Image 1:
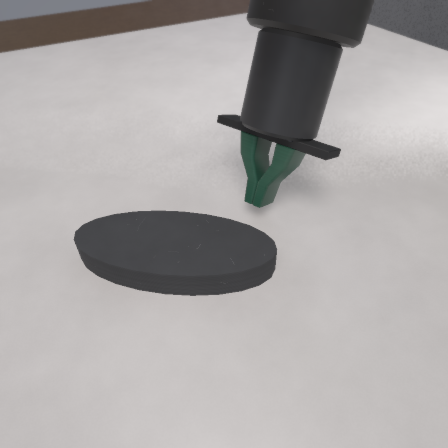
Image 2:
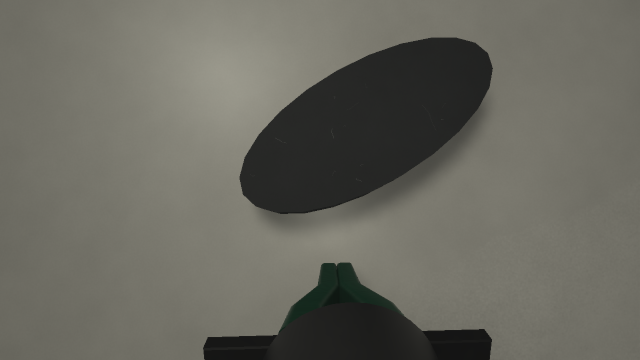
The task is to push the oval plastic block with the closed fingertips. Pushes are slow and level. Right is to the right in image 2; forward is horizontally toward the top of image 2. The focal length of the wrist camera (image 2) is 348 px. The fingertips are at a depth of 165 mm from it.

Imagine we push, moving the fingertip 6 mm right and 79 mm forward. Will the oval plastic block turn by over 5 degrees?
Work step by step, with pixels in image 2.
The push goes from (336, 284) to (347, 122).
In image 2, it goes mostly up.
The center of mass is at (366, 127).
The push's line passes left of the center of mass.
Pushing up, left of the center of mass, turns it clockwise.
Answer: Yes.
